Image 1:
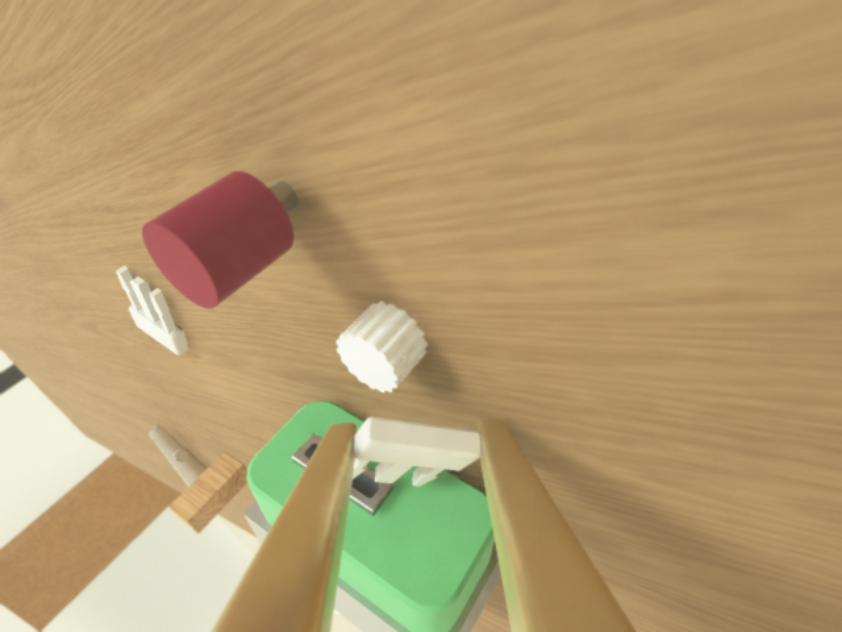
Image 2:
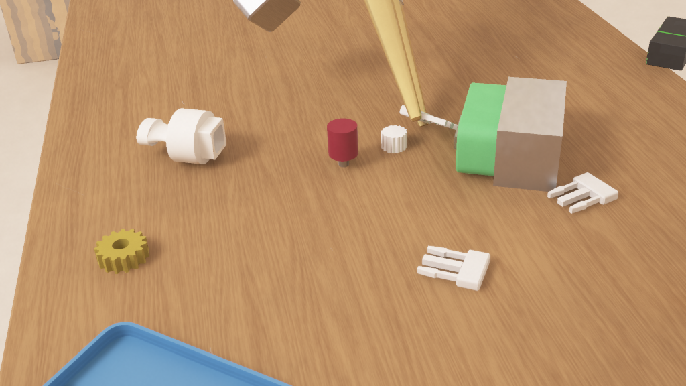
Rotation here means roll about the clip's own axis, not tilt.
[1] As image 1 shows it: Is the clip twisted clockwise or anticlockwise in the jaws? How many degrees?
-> 2.2 degrees clockwise
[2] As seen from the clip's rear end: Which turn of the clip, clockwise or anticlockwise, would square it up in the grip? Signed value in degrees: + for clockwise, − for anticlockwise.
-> -2.2
